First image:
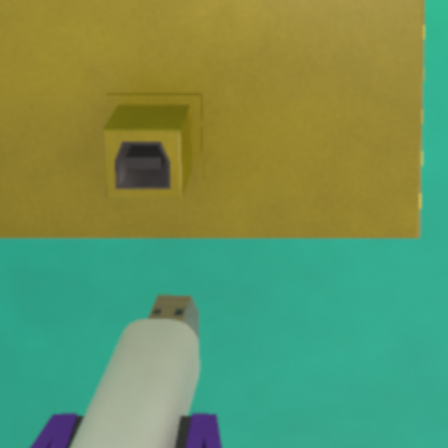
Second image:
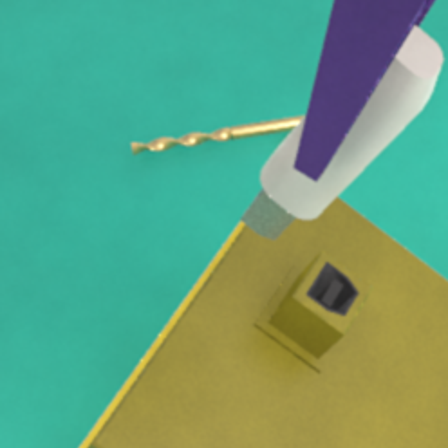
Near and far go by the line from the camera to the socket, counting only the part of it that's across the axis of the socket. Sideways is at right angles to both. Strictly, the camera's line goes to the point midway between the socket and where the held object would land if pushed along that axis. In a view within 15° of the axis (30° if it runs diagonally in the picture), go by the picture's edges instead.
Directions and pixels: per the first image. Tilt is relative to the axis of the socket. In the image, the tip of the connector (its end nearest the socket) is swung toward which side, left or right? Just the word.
right
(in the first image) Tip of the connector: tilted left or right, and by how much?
Right by 3°
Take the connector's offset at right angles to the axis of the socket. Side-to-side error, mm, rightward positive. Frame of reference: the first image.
13.8 mm
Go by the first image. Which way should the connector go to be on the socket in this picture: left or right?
left
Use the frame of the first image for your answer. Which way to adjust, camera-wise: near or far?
Near.
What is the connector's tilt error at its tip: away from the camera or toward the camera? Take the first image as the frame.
The tip is off by 2° away from the camera.
